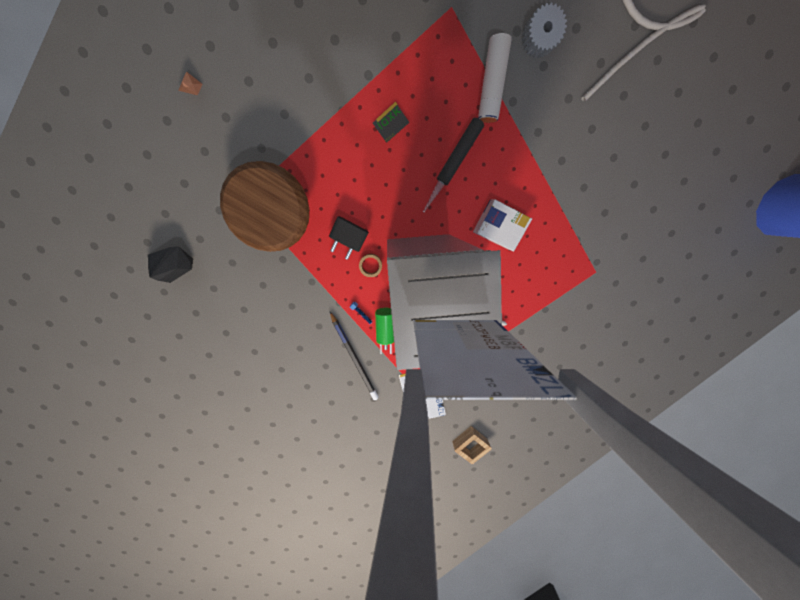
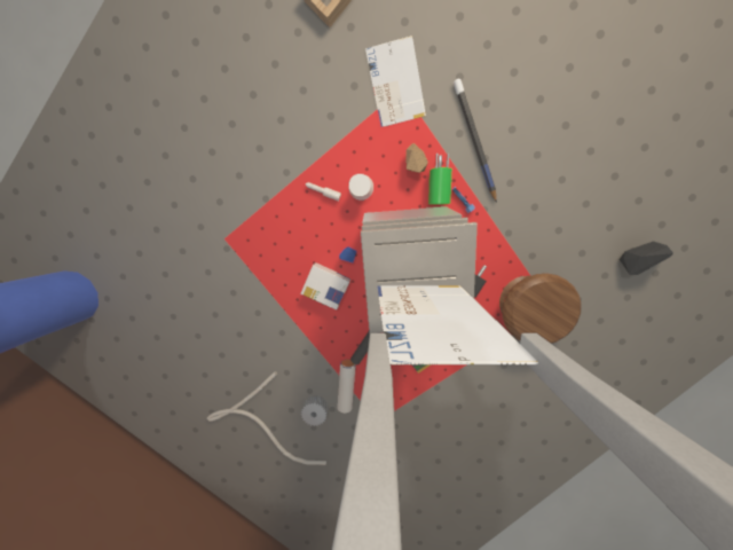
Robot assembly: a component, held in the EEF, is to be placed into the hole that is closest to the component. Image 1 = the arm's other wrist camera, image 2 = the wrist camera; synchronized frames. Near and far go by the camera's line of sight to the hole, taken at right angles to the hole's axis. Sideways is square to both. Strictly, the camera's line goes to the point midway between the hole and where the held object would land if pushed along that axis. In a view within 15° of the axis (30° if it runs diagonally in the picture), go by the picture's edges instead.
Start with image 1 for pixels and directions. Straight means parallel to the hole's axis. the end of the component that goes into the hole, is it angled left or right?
right

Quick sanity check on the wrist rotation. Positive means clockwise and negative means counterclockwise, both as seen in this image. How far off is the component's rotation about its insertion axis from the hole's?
5°

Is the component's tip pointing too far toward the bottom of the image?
No
